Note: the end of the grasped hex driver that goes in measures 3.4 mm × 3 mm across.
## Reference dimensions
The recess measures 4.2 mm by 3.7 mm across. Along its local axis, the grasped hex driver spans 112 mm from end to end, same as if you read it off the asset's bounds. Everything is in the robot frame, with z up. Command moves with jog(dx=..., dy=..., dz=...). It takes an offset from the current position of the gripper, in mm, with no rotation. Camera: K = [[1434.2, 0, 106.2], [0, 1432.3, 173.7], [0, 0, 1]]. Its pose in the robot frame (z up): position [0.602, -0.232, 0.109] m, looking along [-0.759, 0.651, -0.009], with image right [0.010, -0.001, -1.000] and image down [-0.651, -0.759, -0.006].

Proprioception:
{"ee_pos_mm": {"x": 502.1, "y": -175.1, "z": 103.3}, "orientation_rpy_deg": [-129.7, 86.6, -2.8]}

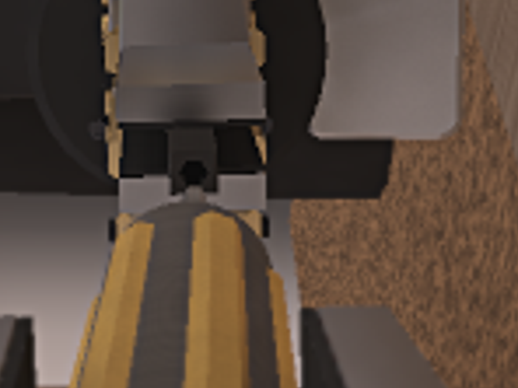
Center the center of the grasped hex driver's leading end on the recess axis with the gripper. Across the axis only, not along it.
jog(dx=1.3, dy=0.9, dz=0.0)
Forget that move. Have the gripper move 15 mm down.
jog(dx=0.0, dy=0.0, dz=-15.0)
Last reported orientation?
[-129.7, 86.6, -2.8]
